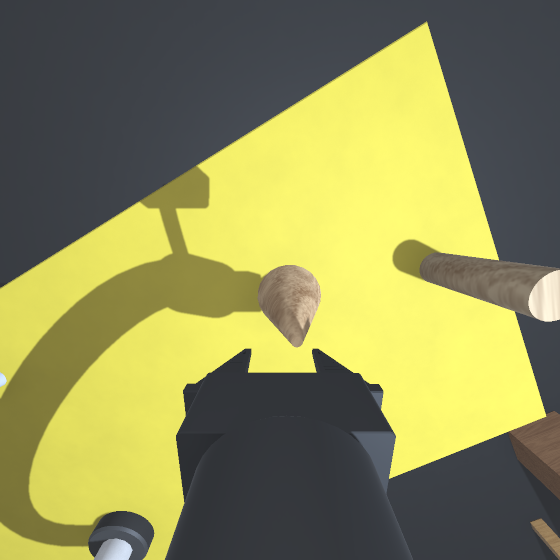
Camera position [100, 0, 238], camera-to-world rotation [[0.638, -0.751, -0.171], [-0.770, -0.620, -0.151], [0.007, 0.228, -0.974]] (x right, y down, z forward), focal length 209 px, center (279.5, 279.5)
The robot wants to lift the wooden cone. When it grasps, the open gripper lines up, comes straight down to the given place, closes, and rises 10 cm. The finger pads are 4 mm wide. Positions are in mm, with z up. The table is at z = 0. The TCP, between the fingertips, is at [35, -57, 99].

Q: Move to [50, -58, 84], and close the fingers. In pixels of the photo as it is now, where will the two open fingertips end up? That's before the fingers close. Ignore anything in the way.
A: [266, 328] and [322, 328]

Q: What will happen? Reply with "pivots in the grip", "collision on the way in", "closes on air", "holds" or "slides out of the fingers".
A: holds
